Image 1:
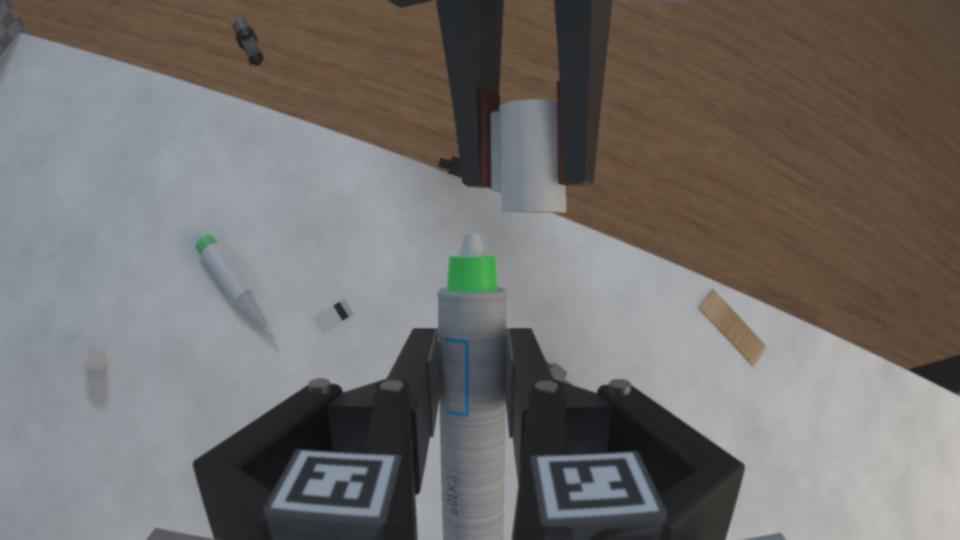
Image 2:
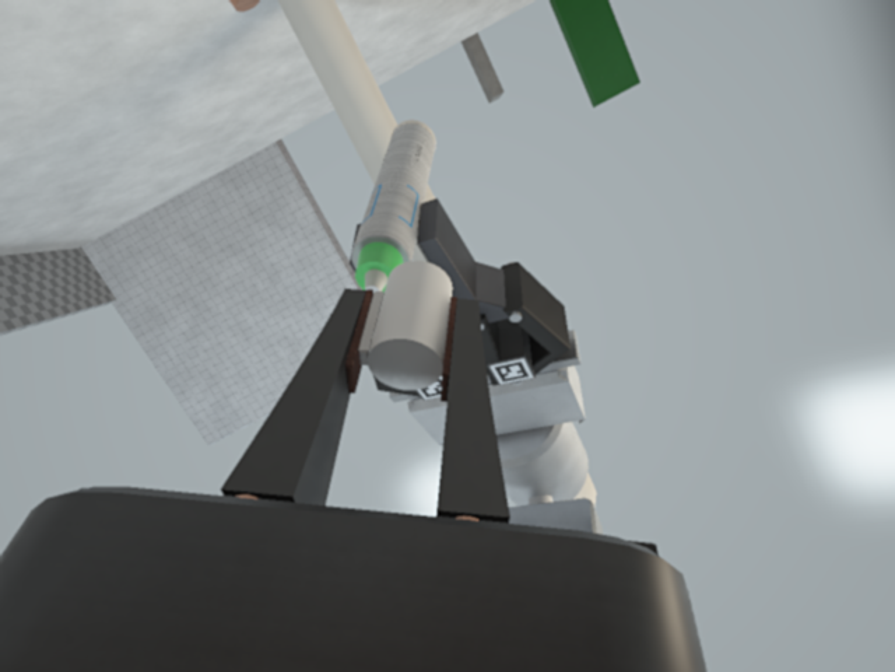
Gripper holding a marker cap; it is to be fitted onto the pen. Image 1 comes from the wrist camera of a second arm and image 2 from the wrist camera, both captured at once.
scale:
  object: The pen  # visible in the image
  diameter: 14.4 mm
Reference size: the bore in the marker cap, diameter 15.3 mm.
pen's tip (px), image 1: (472, 233)
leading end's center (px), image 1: (533, 212)
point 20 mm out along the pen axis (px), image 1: (472, 162)
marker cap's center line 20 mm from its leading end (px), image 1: (532, 141)
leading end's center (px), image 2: (419, 286)
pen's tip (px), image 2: (372, 291)
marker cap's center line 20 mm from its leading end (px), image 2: (410, 336)
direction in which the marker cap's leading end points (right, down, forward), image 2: [0.08, -0.70, 0.71]
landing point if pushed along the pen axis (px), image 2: (422, 273)
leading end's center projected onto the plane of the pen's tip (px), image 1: (533, 233)
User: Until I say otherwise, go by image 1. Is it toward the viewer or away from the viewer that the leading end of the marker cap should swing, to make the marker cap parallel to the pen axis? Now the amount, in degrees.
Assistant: 0°
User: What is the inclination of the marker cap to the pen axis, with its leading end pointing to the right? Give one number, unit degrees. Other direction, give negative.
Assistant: 0
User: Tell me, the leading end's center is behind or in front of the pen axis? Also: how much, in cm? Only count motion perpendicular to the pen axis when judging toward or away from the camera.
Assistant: 0.21 cm behind
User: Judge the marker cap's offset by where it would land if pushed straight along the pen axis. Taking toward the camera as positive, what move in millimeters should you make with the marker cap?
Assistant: 2.1 mm
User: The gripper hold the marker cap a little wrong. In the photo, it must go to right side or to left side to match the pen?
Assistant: Left side
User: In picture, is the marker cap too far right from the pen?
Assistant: Yes
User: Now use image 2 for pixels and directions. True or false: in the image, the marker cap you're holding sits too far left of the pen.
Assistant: False
